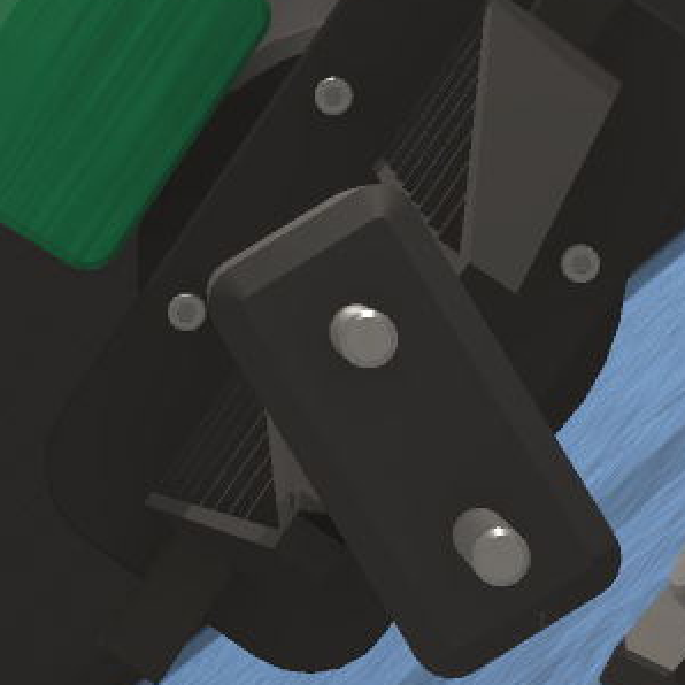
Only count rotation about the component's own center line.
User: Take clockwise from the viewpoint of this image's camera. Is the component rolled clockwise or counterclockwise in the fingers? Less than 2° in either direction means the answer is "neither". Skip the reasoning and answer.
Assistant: clockwise
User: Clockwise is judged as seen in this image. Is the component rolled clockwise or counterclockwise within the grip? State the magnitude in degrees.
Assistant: clockwise, 25°
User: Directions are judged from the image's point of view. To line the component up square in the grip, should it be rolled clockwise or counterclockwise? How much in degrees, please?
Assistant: counterclockwise, 25°
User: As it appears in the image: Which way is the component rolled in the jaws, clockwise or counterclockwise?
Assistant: clockwise
